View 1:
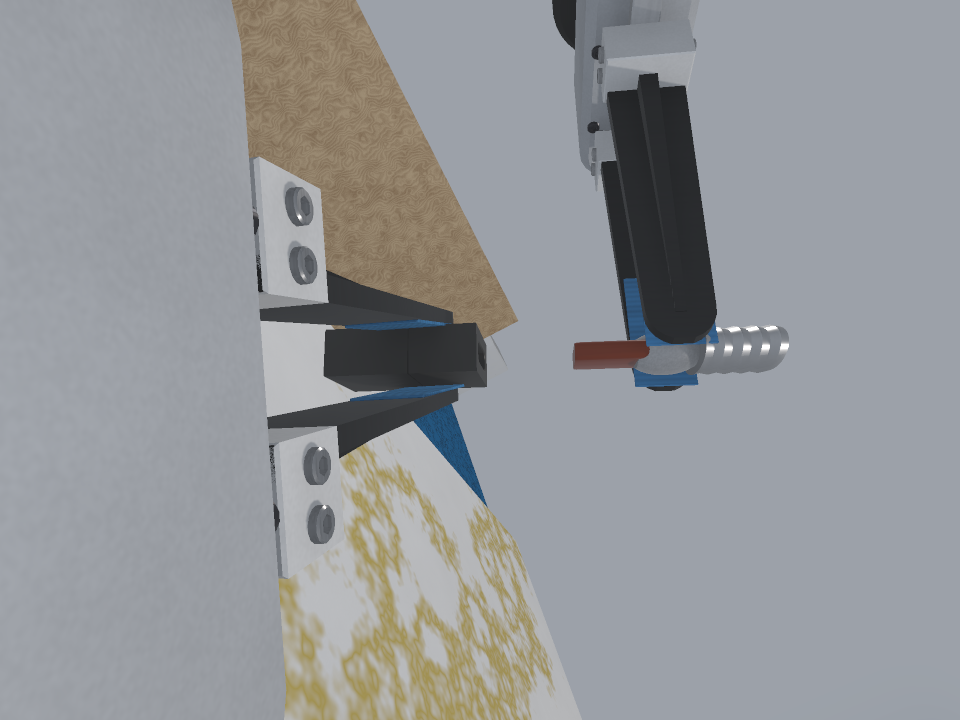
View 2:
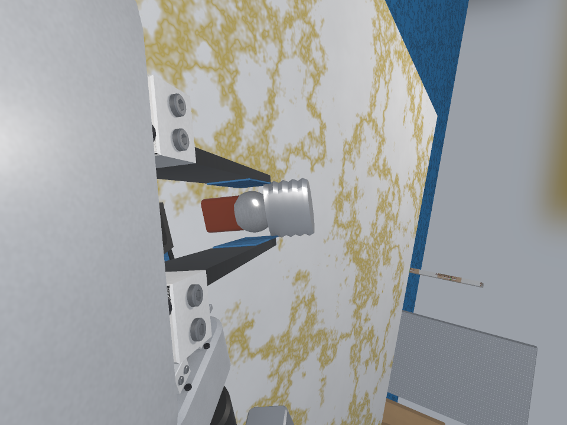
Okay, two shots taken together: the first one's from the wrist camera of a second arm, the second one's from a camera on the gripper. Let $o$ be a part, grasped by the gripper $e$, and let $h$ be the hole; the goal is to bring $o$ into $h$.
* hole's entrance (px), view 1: [481, 356]
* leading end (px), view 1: [573, 356]
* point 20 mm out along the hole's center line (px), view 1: [549, 354]
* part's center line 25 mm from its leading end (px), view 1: [658, 353]
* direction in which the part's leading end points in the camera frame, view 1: [-0.99, 0.04, 0.11]
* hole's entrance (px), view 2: [162, 228]
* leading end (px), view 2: [205, 216]
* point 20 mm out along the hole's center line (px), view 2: [195, 226]
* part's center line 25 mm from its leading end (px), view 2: [250, 212]
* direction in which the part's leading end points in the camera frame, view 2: [-0.97, 0.08, 0.23]
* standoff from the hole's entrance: 27.3 mm
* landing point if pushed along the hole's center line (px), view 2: [160, 220]
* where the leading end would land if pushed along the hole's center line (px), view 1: [483, 360]
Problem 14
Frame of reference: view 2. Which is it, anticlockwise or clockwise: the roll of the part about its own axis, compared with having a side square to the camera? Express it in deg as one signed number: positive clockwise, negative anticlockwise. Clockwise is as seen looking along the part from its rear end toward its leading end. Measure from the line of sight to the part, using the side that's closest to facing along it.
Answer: -15
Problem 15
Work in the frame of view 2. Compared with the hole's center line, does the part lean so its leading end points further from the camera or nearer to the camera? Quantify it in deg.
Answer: 0°
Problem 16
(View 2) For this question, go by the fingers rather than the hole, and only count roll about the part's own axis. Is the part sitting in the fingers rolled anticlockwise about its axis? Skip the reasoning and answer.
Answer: yes
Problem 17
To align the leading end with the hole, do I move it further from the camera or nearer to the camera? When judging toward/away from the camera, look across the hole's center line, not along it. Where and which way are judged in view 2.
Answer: further
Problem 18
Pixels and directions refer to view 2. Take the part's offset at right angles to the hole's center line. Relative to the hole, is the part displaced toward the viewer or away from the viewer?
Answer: Toward the viewer
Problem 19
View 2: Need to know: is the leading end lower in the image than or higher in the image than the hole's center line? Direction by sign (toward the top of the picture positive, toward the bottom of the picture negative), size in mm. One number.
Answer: 5.0
